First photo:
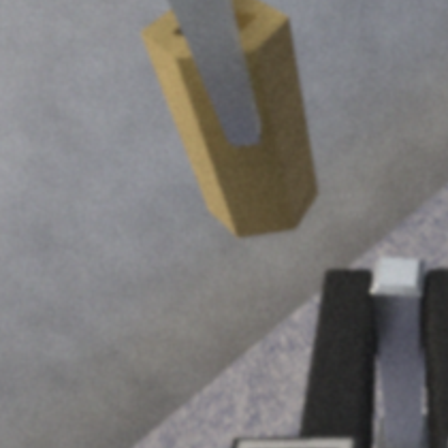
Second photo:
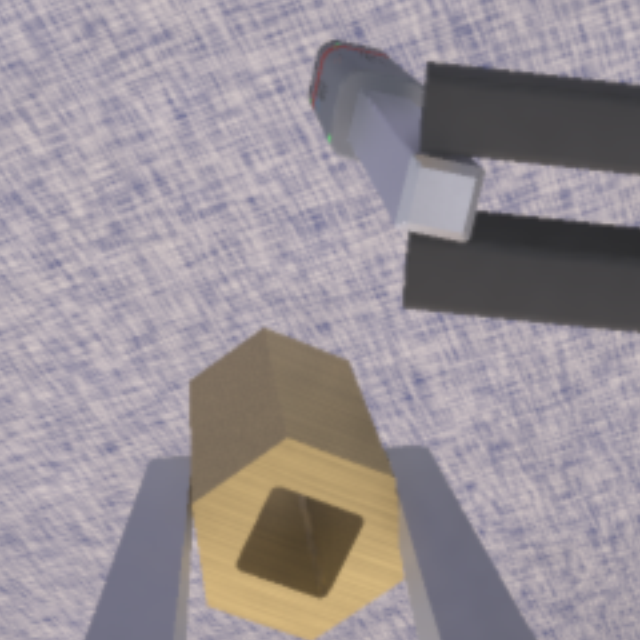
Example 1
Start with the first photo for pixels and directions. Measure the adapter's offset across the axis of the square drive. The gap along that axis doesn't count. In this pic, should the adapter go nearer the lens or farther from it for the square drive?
Nearer
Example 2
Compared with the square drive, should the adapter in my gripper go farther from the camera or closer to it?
It should go closer to the camera.
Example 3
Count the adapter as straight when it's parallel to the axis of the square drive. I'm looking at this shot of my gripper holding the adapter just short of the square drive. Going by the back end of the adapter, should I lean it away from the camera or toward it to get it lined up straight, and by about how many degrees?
Away from the camera, 2°
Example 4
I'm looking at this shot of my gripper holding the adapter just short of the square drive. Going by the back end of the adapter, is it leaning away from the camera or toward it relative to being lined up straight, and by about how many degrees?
Toward the camera, 2°
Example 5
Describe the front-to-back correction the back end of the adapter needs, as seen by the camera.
Leaning away from the camera
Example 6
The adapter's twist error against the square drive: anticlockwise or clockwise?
The twist error is clockwise.
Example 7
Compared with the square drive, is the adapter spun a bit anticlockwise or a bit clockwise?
clockwise
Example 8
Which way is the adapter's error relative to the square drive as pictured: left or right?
Left
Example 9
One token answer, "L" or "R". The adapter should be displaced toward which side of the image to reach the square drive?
R
